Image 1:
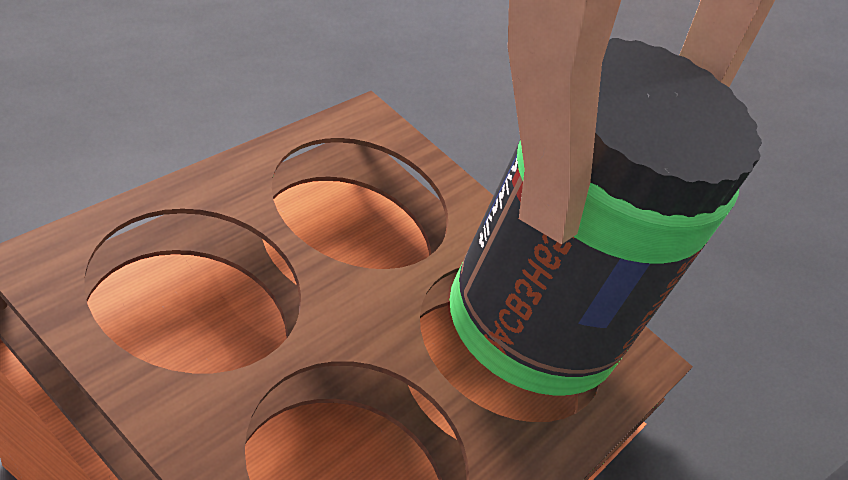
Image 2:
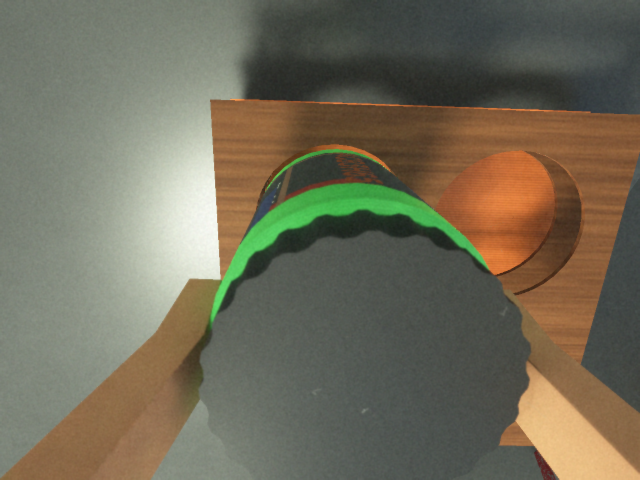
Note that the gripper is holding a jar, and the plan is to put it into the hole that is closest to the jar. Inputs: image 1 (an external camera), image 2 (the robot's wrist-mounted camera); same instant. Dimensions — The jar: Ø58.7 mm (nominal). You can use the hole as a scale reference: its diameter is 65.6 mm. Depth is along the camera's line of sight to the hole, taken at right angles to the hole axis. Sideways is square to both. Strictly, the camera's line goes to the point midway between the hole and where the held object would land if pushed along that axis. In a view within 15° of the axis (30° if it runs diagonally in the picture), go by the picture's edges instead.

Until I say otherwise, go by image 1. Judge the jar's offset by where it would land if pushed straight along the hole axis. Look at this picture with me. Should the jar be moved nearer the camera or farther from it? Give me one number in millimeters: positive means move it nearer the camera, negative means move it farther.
-0.8 mm

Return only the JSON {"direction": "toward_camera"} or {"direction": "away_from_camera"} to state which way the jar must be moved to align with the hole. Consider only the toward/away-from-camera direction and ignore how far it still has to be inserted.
{"direction": "away_from_camera"}

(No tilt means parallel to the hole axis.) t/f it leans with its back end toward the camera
true

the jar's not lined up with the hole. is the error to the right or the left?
to the right

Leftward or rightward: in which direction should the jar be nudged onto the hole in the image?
Leftward
